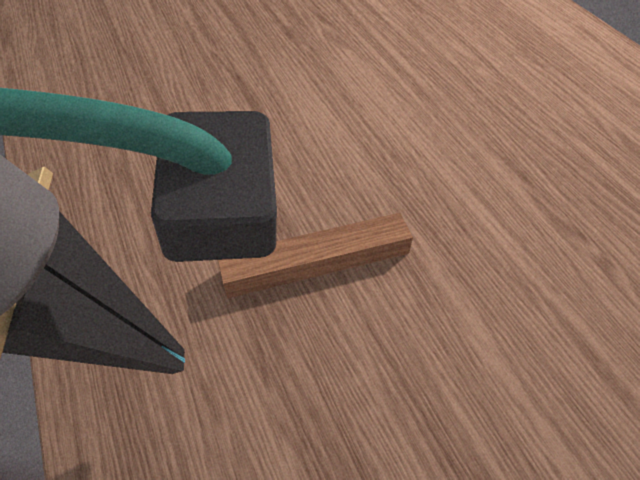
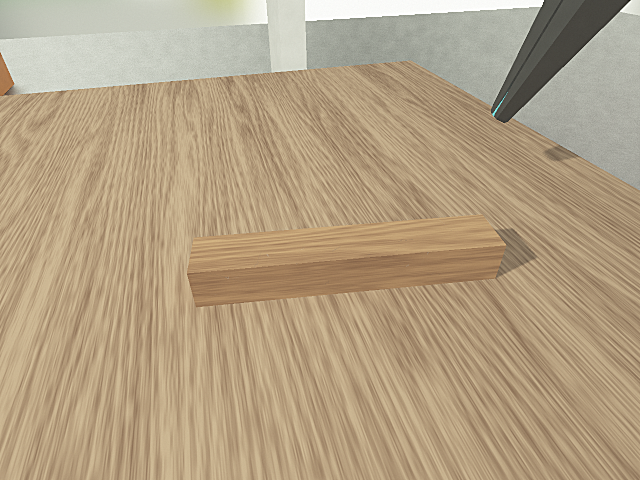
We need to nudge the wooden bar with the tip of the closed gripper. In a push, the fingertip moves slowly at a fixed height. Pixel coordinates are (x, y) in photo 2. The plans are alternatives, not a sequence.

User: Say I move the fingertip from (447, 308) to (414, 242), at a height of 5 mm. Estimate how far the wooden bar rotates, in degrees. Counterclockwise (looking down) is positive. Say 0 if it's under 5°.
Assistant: 25

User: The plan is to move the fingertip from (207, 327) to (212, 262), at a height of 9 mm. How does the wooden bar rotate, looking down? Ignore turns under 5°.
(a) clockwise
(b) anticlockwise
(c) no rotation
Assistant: a

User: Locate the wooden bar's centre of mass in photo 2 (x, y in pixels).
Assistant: (346, 258)

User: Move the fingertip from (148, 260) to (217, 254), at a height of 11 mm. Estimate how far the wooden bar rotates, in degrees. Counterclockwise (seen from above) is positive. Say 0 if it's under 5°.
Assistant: 0

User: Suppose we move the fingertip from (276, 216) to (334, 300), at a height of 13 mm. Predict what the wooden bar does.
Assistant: It slides, and turns counterclockwise by about 40° (seen from above).

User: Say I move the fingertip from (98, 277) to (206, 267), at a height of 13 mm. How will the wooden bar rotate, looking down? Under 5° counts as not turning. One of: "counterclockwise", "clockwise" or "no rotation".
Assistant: no rotation

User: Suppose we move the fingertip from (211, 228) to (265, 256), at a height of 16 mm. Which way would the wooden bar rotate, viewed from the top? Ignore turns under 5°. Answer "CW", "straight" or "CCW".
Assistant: CCW
